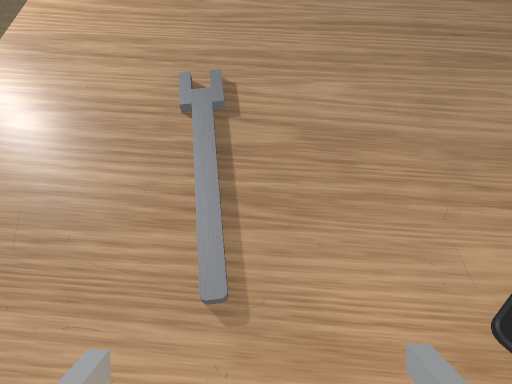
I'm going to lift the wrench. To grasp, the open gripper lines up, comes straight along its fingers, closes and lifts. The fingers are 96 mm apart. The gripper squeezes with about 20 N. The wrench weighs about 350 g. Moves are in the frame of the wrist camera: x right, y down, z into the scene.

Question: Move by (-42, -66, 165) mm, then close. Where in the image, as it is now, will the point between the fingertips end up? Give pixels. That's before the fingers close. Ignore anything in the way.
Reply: (202, 177)

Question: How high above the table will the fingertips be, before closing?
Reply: 7 mm

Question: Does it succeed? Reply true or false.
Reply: true

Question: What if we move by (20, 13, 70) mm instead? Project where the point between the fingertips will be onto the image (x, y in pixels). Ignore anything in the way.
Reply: (296, 321)

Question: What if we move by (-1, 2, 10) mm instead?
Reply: (255, 351)
